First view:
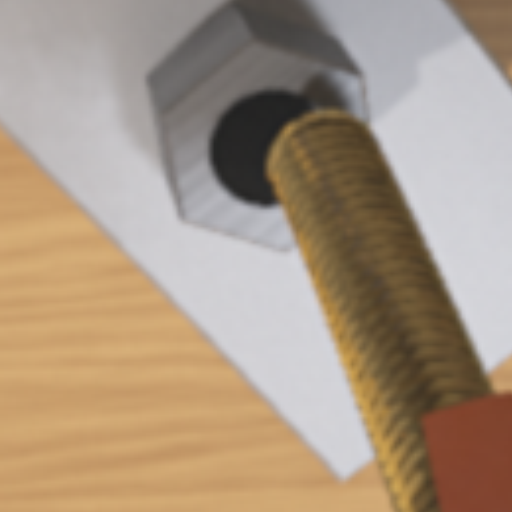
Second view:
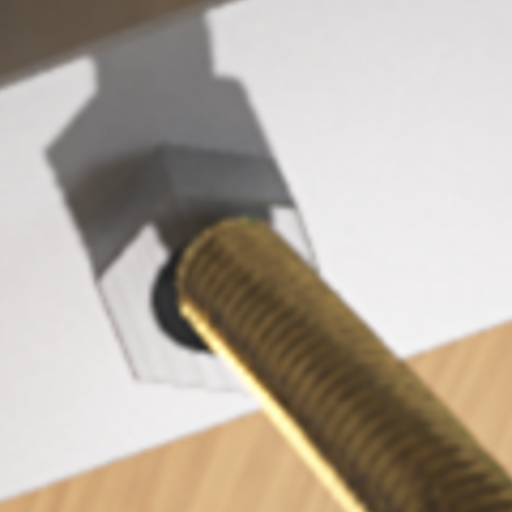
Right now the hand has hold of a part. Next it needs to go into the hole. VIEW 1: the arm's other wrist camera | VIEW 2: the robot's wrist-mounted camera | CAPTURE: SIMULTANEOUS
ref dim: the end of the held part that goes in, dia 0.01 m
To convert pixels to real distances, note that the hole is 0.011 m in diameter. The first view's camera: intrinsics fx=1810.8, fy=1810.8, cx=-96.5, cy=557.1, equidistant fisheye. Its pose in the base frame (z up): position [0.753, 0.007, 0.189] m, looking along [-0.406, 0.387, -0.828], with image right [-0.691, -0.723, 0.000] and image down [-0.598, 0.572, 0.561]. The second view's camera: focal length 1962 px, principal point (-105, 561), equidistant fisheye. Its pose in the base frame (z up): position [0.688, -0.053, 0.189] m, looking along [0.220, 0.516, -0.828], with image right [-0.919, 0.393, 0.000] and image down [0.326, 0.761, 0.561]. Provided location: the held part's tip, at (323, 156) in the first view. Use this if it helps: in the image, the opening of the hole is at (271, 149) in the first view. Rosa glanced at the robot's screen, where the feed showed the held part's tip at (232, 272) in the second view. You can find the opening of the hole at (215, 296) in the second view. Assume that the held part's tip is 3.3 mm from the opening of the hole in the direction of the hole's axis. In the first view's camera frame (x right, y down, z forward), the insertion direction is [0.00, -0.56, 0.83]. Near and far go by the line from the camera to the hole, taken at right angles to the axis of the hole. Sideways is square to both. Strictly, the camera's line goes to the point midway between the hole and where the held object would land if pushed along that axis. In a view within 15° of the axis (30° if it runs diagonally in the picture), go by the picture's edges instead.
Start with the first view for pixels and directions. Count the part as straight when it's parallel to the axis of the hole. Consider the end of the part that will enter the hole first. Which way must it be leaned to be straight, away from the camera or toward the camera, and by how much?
Away from the camera, 14°
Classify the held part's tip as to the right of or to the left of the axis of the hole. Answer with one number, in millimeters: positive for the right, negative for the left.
4
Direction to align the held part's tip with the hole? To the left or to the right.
Left
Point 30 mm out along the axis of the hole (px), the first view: (347, 304)
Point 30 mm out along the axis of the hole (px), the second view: (276, 491)
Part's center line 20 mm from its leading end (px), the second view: (341, 393)
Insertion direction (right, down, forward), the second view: [0.00, -0.56, 0.83]
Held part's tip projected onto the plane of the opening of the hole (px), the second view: (226, 254)
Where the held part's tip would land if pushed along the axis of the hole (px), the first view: (315, 142)
